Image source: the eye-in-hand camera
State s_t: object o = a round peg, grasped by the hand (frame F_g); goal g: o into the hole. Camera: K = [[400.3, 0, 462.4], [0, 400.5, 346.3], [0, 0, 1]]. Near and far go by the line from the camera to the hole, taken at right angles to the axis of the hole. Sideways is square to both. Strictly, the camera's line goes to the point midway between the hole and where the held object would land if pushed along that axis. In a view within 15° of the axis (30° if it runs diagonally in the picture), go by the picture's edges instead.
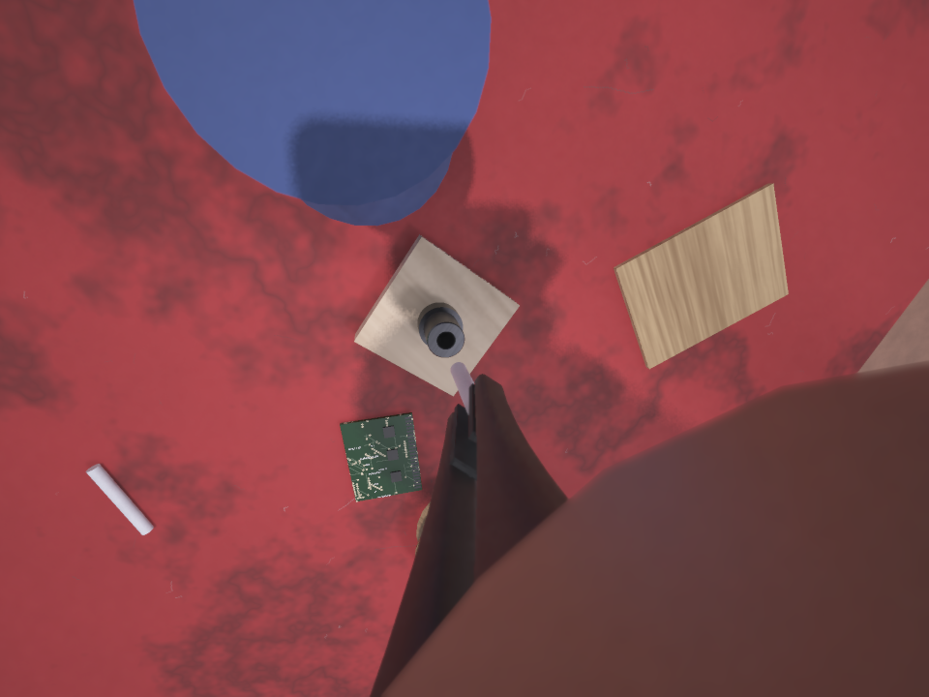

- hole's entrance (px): (446, 340)
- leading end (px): (458, 369)
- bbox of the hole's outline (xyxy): [437, 331, 455, 349]
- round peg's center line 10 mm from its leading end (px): (464, 383)
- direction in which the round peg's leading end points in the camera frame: [-0.21, -0.38, 0.90]
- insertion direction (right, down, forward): [-0.18, -0.36, 0.92]
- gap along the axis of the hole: 27.4 mm
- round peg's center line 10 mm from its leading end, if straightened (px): (463, 382)
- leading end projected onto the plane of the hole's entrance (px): (446, 341)
